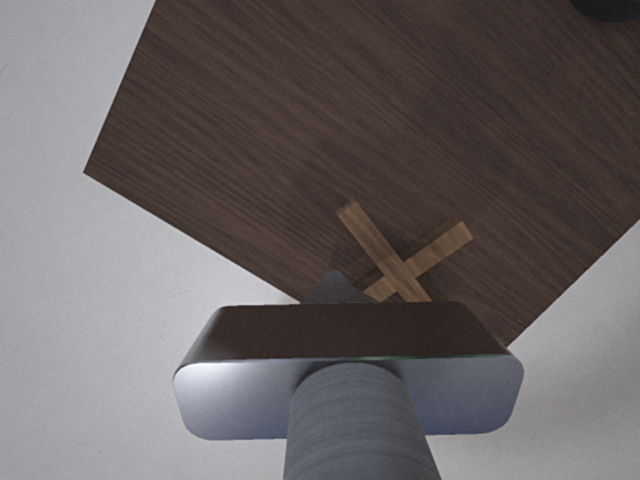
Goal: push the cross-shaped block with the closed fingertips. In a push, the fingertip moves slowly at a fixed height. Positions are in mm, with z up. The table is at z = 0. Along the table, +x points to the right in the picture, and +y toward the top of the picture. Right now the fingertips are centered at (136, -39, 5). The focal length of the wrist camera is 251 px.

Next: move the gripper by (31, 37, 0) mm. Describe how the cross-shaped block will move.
It slides, and turns clockwise by about 20° (seen from above).

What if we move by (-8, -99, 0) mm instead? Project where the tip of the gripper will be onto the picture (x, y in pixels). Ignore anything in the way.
(321, 387)
